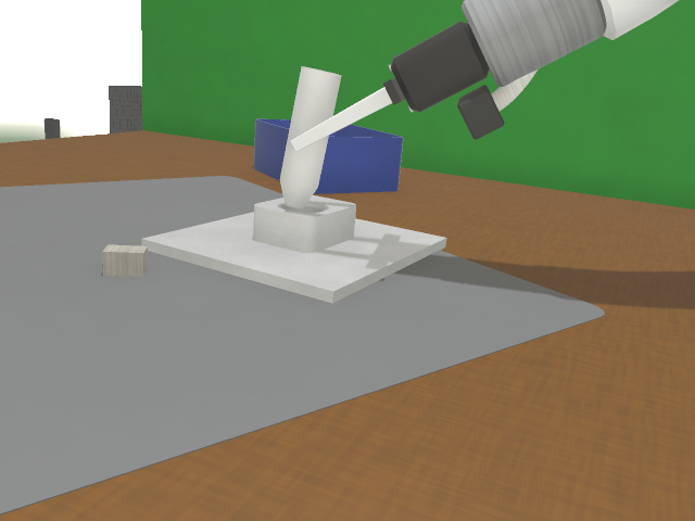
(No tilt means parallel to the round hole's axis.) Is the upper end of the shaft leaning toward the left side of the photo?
No
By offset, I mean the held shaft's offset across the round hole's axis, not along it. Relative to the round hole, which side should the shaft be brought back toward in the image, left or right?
Right
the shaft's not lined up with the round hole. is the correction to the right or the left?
to the right
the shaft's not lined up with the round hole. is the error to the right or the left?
to the left
